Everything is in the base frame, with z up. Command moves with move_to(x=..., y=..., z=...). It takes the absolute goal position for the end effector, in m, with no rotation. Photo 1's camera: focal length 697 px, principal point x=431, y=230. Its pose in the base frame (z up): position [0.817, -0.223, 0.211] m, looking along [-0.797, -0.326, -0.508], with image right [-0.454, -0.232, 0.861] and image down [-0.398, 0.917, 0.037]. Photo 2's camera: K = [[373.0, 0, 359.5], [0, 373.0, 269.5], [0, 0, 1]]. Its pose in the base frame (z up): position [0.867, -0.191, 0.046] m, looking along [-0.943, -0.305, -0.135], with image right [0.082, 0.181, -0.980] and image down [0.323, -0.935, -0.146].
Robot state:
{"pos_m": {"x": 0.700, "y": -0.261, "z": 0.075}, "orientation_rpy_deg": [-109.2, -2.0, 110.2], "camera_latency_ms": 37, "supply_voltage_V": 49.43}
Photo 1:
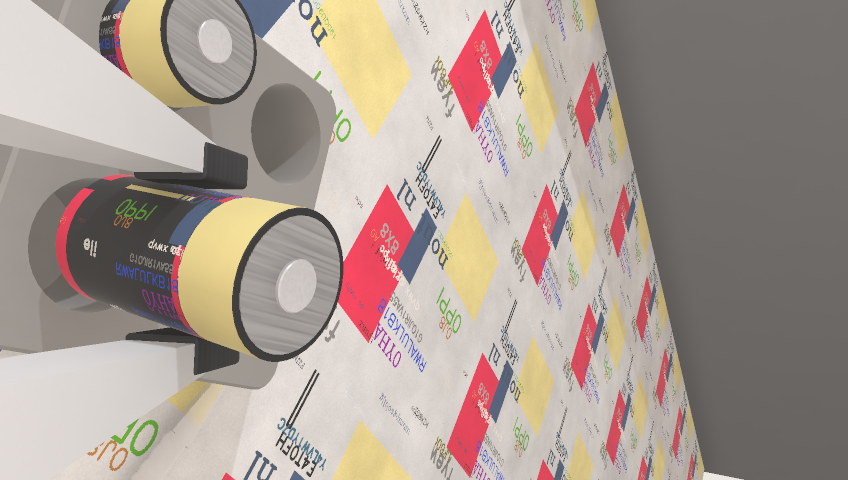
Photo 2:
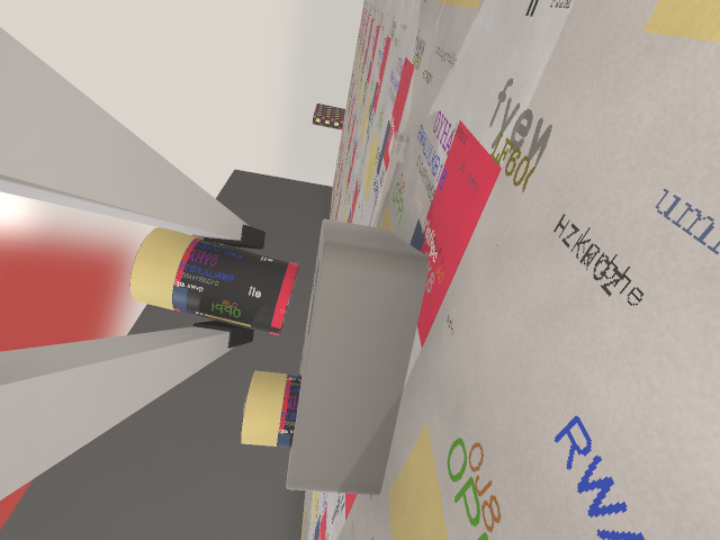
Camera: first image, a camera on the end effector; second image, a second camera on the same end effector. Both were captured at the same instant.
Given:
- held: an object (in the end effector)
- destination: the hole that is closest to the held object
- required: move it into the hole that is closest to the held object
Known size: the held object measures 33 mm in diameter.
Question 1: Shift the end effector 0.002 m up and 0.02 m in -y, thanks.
move_to(x=0.700, y=-0.281, z=0.077)
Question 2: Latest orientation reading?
[-109.2, -2.0, 110.2]
